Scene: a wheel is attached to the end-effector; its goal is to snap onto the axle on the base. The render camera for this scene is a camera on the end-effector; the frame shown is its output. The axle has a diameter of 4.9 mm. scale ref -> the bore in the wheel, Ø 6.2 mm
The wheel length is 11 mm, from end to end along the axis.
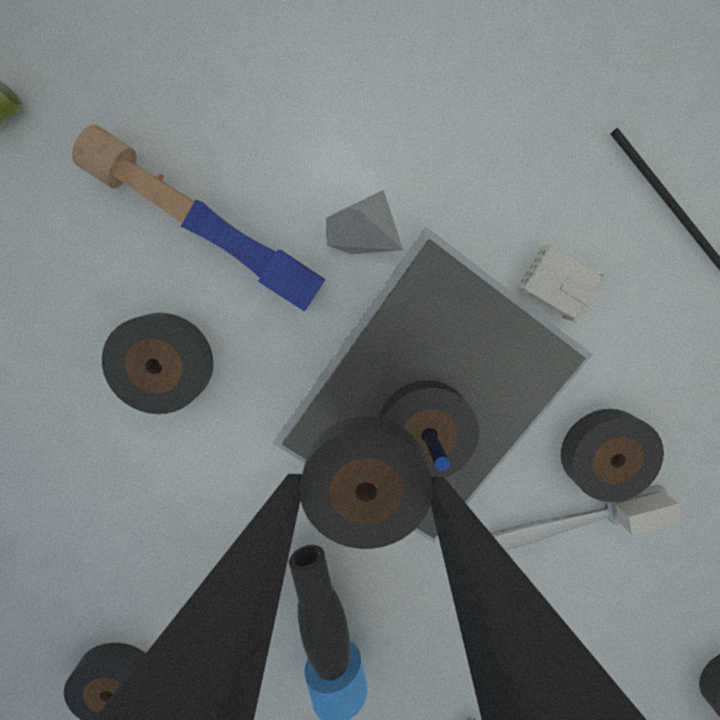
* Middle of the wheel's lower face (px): (365, 472)
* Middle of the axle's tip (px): (442, 464)
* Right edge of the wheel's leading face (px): (425, 458)
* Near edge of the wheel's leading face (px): (349, 417)
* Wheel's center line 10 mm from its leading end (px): (366, 490)
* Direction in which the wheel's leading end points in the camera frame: [-0.01, -0.24, 0.97]
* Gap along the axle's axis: 6.7 mm
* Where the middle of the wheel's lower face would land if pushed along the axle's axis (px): (364, 461)
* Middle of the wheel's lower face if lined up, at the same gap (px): (447, 474)
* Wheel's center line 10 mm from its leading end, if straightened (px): (367, 490)

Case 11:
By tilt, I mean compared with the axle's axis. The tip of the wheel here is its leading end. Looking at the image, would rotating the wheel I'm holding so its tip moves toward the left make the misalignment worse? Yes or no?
No

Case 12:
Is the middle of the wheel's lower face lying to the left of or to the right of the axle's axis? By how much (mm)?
24.0 mm left

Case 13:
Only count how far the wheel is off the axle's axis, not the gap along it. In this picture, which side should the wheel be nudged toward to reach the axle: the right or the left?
It should be nudged toward the right.

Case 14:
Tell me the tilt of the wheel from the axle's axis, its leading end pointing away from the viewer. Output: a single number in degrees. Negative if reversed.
0

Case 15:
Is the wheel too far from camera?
No

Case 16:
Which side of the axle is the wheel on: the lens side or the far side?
the lens side
